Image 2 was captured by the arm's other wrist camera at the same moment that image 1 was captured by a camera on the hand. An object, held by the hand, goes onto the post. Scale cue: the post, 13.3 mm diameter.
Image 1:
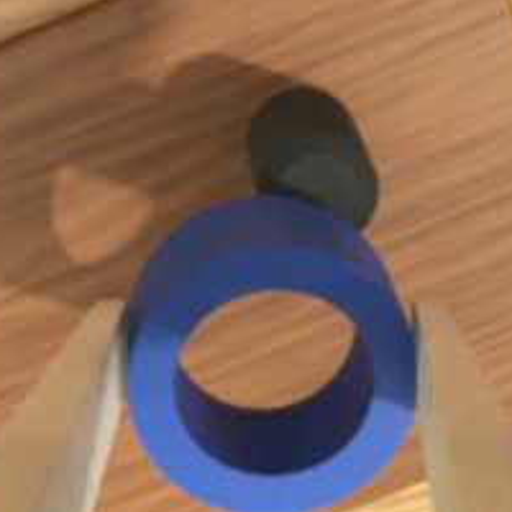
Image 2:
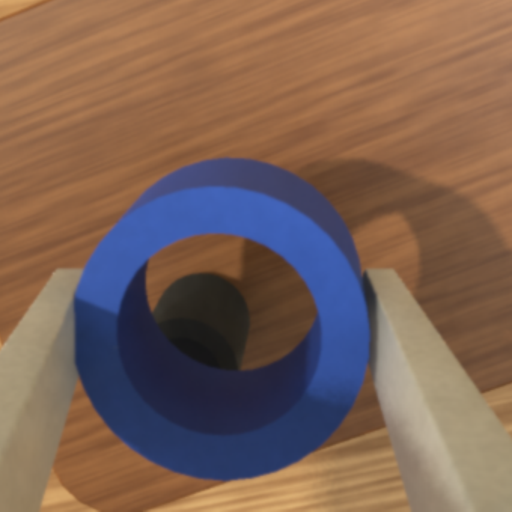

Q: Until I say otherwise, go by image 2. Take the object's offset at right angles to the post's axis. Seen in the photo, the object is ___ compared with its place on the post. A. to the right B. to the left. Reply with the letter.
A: A
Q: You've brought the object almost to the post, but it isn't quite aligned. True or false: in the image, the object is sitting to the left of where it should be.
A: False
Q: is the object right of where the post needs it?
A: yes
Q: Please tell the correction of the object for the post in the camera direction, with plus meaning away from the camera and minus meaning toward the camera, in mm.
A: +14.0 mm
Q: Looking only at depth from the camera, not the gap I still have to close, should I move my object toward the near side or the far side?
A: Toward the far side.
